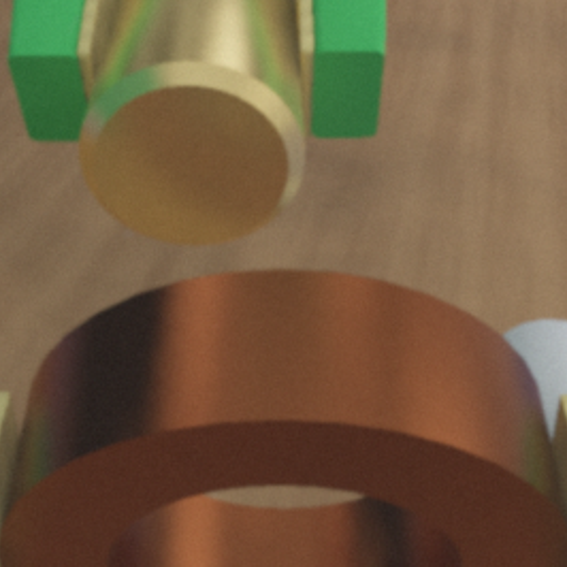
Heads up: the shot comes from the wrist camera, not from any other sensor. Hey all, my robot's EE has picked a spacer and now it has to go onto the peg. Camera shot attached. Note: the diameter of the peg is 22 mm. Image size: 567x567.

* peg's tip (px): (190, 168)
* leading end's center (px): (283, 429)
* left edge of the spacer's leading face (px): (29, 419)
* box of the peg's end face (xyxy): [93, 85, 288, 243]
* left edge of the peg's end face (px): (93, 164)
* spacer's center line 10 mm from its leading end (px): (284, 561)
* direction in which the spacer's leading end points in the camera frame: [0.02, -0.62, 0.78]
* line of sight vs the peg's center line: 37°
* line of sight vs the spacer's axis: 60°
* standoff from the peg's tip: 25.2 mm
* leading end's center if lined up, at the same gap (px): (170, 371)
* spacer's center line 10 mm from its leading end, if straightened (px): (285, 549)
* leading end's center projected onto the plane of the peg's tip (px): (278, 219)

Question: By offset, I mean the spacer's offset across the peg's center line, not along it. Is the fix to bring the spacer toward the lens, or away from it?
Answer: Toward the lens, 5.8 mm.

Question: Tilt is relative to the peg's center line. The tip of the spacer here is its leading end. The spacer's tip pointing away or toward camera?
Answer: toward

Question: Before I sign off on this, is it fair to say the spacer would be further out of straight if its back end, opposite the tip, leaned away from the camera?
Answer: Yes
